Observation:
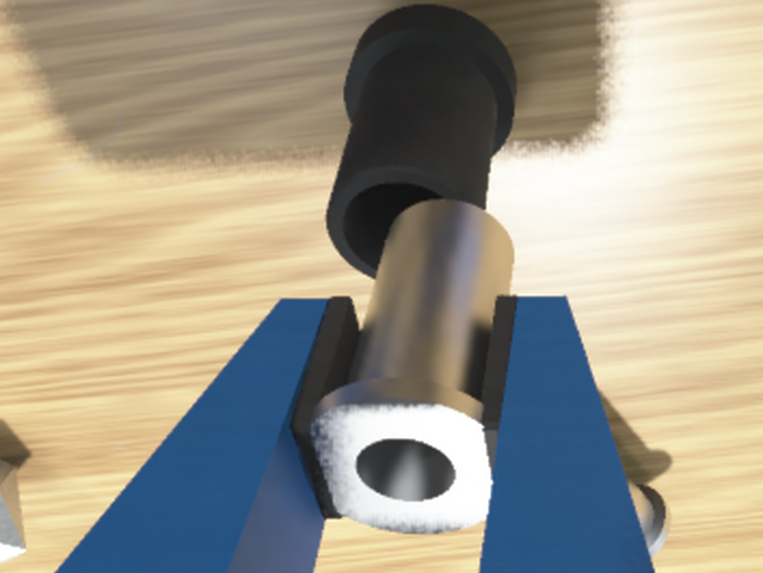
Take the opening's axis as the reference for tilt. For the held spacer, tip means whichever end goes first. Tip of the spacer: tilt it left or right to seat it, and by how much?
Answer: Left by 2°
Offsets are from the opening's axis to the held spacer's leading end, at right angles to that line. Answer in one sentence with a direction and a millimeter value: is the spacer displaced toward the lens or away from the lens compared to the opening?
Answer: It is displaced 4.7 mm toward the lens.
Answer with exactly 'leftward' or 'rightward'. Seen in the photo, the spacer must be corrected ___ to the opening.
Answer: leftward
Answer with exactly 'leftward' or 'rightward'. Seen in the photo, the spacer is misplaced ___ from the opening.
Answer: rightward
